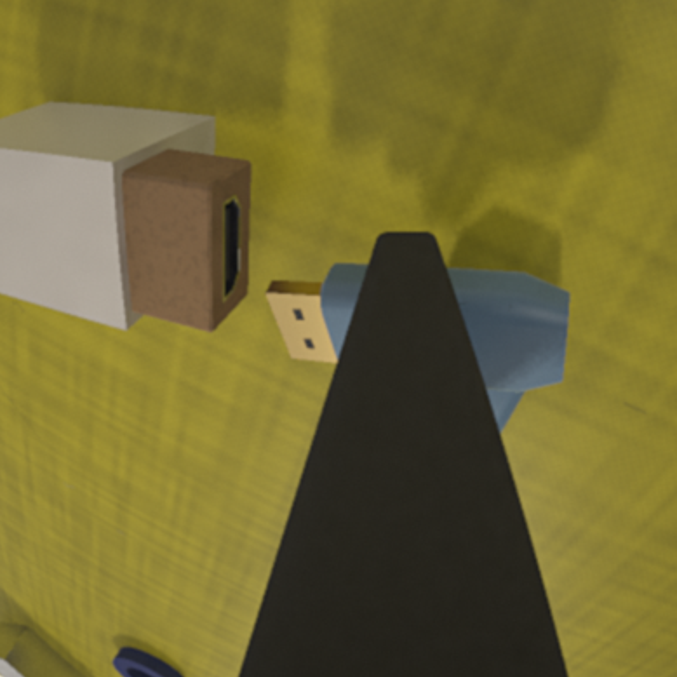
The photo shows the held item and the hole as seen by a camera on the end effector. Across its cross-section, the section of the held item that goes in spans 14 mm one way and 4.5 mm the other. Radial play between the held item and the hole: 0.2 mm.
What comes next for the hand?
Swing the held item's back end 9° down in the image and 9° away from the camera, pivoting on its tip. Twist it 18° clockwise, as seen from its back end. Shift the held item 8 mm up in the image and 7 mm toward the camera. Then slide it straight in.
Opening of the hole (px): (231, 246)
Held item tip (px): (282, 316)
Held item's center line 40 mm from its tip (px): (559, 338)
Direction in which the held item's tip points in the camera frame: [-0.94, -0.08, 0.32]
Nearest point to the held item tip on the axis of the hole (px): (280, 257)
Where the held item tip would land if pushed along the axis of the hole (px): (237, 305)
